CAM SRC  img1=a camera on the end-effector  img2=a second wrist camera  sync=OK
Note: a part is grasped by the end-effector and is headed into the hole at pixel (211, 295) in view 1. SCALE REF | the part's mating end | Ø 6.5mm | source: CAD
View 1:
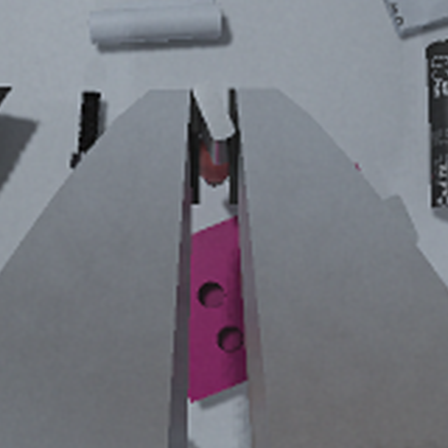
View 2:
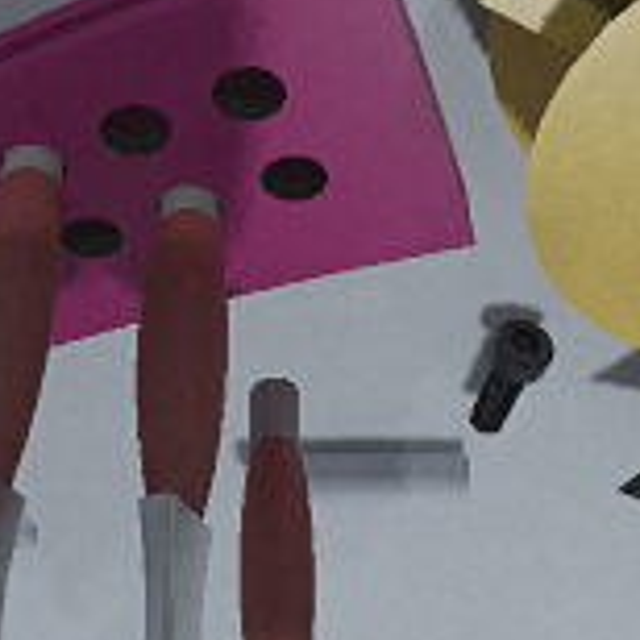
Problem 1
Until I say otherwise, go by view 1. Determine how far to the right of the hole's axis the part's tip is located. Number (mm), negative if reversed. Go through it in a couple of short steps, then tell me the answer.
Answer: Leading end at (214, 175), hole at (211, 295)
Gap along the axis ≈ 7.6 mm
Pushed straight in, it lands at (214, 179)
Its miss has a component of 3.2 px right
Scale that way ≈ 3.65 px/mm
Offset = 3.2 / 3.65 = 0.9 mm
Answer: 0.9
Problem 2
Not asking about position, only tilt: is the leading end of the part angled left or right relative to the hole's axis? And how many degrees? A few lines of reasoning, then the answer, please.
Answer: Leading end at (214, 175)
50 mm back along its center line: (213, 135)
If it were straight, that would be at (213, 135)
The difference has a component of 0.0 px left
At about 5.26 px/mm, that's 0.0 / 5.26 = 0.0 mm
Its tail end leans asin(0.0 / 50) = 0° that way
Answer: 0 degrees
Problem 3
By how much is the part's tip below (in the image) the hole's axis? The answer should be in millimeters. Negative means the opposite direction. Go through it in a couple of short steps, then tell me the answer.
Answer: Leading end at (214, 175), hole at (211, 295)
Gap along the axis ≈ 7.6 mm
Pushed straight in, it lands at (214, 179)
Its miss has a component of 116.3 px toward the top of the picture
Scale that way ≈ 3.61 px/mm
Offset = 116.3 / 3.61 = 32.2 mm
Answer: -32.2
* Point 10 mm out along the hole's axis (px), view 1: (210, 296)
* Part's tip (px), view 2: (274, 390)
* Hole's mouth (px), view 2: (294, 178)
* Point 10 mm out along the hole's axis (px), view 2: (296, 244)
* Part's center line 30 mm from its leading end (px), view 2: (277, 600)
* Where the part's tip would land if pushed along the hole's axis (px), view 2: (273, 344)
